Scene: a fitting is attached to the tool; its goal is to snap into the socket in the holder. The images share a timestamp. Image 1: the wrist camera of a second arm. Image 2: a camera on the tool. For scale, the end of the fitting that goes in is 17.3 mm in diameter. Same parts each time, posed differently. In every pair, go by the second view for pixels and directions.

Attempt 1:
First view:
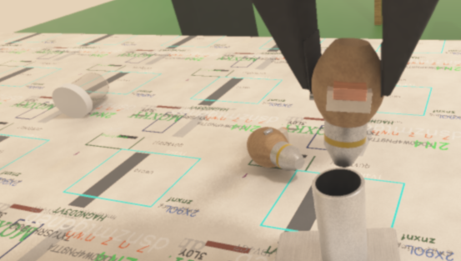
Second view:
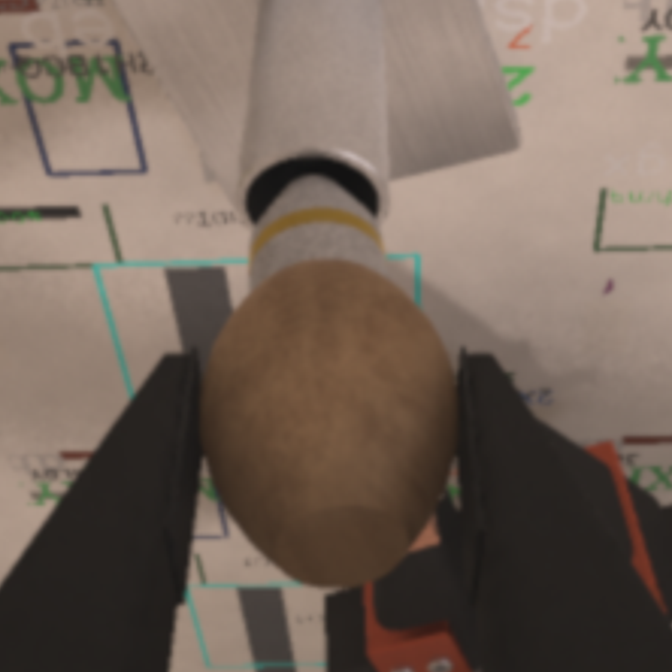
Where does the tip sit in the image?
[311, 200]
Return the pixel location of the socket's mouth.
[312, 204]
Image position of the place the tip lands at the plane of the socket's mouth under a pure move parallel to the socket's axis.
[313, 170]
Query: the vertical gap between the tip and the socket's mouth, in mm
5.5 mm

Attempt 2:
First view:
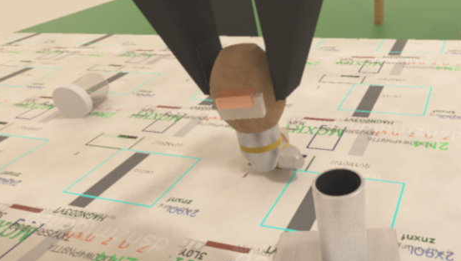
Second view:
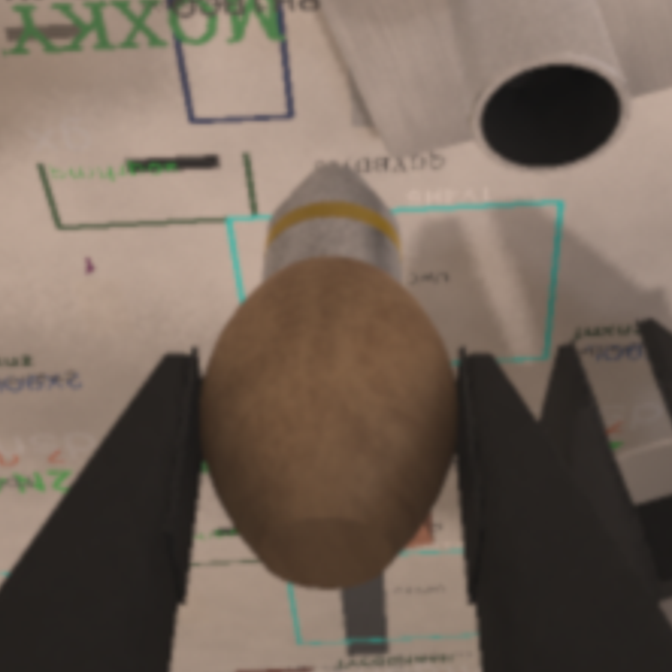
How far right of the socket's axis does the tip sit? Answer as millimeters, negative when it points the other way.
-30.6
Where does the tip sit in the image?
[334, 186]
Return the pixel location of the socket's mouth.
[550, 118]
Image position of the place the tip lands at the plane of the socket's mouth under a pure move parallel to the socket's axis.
[334, 151]
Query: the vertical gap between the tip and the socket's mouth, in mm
6.6 mm

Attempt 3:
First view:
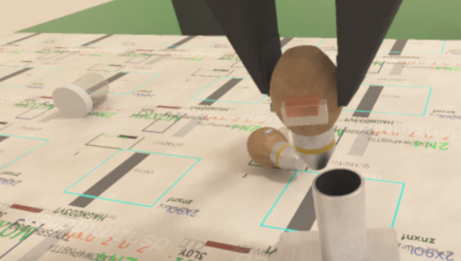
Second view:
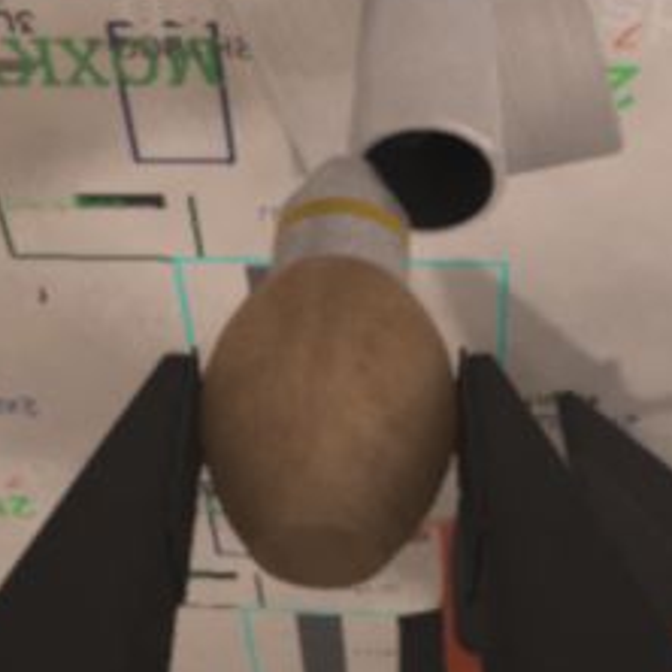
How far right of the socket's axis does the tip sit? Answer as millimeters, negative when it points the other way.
-10.7
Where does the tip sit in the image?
[347, 177]
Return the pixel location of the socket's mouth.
[425, 181]
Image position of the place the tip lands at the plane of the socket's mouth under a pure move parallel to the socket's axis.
[349, 155]
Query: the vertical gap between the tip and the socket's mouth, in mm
4.3 mm

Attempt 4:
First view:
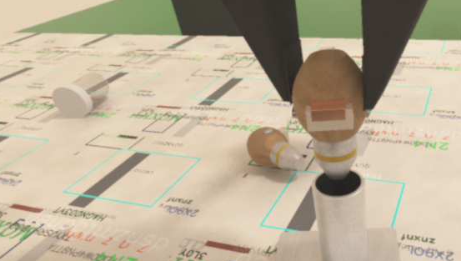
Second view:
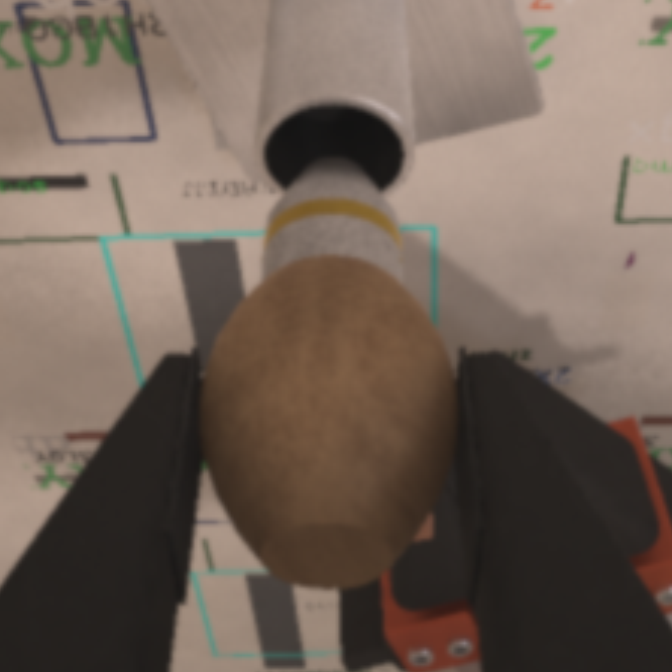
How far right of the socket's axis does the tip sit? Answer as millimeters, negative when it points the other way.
0.0
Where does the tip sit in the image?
[333, 179]
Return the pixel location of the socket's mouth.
[334, 156]
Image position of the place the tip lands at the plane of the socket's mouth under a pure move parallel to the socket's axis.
[334, 156]
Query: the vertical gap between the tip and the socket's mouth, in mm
4.2 mm
